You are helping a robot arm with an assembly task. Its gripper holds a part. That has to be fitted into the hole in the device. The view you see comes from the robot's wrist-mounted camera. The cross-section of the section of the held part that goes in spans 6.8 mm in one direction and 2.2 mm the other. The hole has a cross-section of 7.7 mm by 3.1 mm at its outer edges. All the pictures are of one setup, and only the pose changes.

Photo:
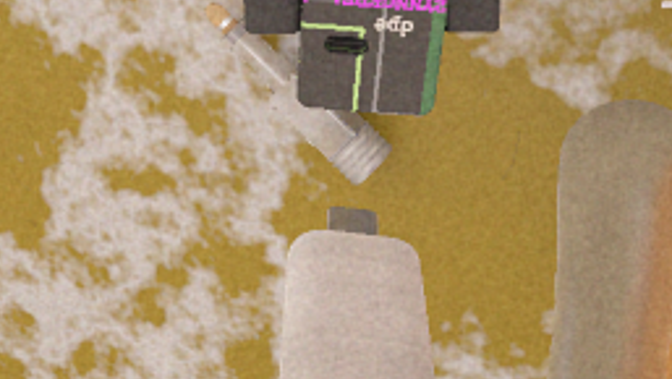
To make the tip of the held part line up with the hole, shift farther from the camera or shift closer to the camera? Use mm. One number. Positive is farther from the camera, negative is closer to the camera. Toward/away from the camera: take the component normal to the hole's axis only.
-4

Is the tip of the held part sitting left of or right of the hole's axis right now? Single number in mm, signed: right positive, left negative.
-1

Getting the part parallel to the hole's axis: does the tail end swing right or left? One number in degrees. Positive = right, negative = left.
1

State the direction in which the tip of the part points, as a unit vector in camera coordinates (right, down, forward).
[0.00, -0.44, 0.90]

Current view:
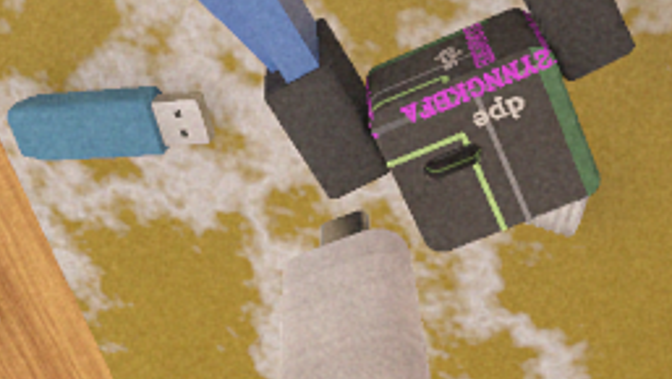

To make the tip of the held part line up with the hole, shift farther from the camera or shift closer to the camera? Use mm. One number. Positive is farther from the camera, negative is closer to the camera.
-5

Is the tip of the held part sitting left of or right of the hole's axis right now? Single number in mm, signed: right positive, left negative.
-15

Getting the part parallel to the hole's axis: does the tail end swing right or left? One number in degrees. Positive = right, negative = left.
0

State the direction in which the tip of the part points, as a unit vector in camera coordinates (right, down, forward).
[-0.01, -0.42, 0.91]
